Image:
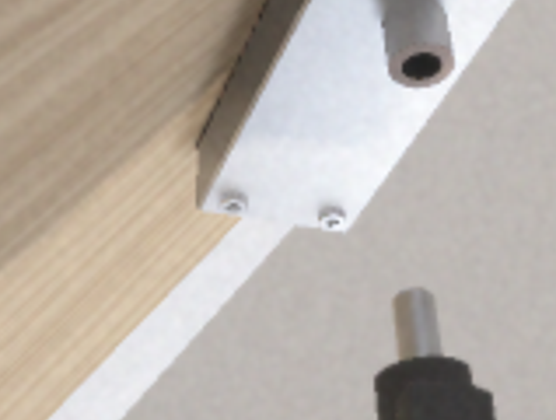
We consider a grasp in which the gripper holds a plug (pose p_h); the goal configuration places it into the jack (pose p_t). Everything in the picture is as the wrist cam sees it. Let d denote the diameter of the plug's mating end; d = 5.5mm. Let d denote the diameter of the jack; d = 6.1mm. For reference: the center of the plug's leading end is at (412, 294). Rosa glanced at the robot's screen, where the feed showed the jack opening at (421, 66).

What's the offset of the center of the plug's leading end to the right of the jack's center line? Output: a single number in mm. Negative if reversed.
-5.7
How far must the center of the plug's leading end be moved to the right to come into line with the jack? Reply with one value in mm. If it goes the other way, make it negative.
5.7
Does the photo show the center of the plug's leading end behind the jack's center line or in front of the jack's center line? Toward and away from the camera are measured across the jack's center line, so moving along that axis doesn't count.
behind
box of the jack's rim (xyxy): [401, 52, 442, 79]
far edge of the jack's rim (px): (423, 79)
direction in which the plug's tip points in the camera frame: [-0.11, -0.77, 0.63]
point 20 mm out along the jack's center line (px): (439, 176)
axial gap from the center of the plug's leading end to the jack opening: 35.8 mm
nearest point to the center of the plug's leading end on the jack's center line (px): (456, 279)
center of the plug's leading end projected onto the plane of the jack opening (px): (385, 80)
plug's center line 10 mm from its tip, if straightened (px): (422, 368)
